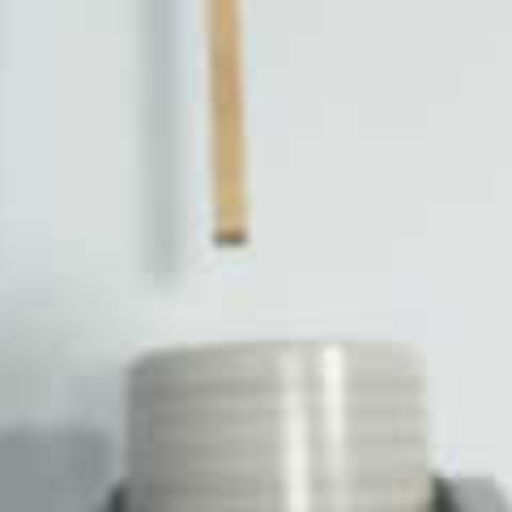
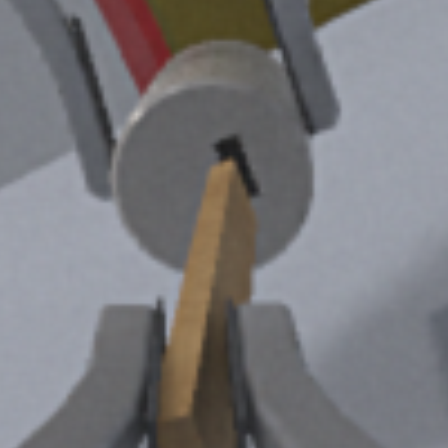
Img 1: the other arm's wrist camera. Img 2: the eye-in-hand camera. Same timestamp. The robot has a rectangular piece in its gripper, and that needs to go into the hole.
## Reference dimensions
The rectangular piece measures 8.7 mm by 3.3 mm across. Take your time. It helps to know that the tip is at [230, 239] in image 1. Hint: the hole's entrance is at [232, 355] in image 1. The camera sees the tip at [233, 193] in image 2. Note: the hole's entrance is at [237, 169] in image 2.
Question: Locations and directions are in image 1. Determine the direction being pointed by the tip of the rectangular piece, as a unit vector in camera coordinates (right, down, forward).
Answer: [0.04, 0.97, -0.25]
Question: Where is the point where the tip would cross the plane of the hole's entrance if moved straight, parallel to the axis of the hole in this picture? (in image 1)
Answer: [234, 356]
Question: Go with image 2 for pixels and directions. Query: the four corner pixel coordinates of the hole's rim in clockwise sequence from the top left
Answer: [212, 144], [237, 134], [261, 194], [236, 203]
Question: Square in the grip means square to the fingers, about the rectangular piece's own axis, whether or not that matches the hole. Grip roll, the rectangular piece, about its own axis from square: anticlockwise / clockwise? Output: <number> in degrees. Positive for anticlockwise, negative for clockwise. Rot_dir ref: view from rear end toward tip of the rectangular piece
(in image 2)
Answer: +21
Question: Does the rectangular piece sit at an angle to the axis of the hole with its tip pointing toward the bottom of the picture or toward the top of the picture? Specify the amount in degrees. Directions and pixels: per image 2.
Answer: 0°
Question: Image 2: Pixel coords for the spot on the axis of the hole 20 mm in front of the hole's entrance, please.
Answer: [231, 204]
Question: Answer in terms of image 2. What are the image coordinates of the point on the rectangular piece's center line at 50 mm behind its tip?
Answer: [214, 322]
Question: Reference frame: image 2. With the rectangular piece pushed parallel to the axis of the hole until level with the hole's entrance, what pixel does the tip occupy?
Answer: [237, 173]
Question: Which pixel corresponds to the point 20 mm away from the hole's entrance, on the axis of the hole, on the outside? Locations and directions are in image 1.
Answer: [225, 156]
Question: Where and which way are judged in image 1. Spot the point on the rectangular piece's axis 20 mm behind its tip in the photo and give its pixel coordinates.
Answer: [224, 50]
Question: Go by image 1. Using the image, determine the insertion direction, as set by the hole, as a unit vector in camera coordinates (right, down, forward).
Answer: [0.04, 0.97, -0.25]
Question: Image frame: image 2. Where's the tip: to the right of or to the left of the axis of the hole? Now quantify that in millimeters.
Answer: 0.0 mm
